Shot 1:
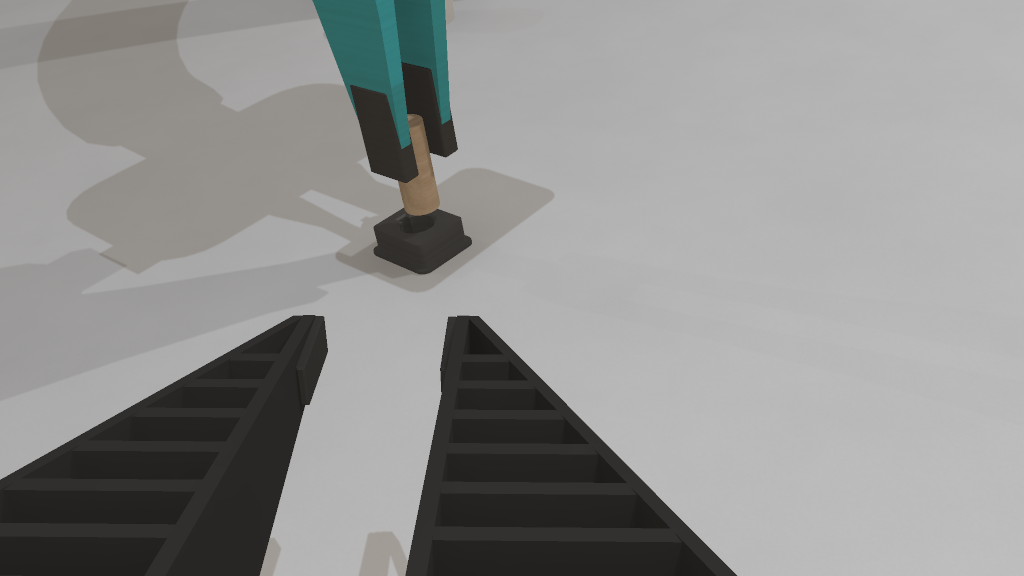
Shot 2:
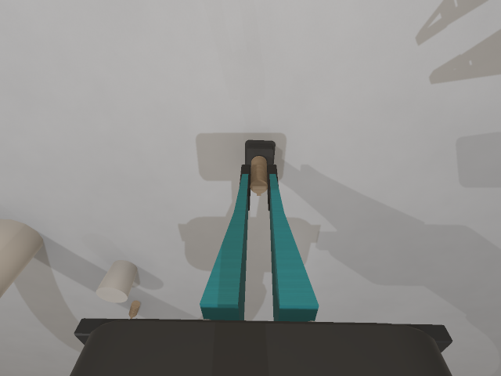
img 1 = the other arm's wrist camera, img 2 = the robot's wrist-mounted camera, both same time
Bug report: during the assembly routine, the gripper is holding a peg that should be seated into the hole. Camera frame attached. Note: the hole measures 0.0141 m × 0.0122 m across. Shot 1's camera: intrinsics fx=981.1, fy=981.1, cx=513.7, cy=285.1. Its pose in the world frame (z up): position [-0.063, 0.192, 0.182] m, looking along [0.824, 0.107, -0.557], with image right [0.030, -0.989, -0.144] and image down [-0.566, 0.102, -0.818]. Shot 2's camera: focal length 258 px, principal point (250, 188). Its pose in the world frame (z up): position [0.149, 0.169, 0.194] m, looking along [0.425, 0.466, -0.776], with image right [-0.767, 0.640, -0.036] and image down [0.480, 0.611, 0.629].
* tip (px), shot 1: (422, 205)
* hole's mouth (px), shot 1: (416, 222)
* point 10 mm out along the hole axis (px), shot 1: (410, 197)
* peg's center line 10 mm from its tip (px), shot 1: (416, 179)
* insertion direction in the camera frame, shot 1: [0.14, 0.82, 0.56]
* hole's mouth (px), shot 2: (259, 162)
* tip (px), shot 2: (258, 162)
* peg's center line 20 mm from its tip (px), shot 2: (258, 177)
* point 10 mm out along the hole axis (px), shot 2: (259, 169)
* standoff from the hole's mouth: 7.5 mm
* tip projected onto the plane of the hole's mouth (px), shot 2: (259, 157)
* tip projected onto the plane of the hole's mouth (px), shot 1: (426, 225)
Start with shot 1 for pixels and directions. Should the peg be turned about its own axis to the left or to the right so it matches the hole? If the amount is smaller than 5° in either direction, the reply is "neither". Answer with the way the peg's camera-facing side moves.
neither
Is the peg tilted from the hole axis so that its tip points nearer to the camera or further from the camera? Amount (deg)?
1.3° further
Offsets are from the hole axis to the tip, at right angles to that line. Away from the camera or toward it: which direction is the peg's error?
Toward the camera.
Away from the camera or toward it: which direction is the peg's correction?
Away from the camera.
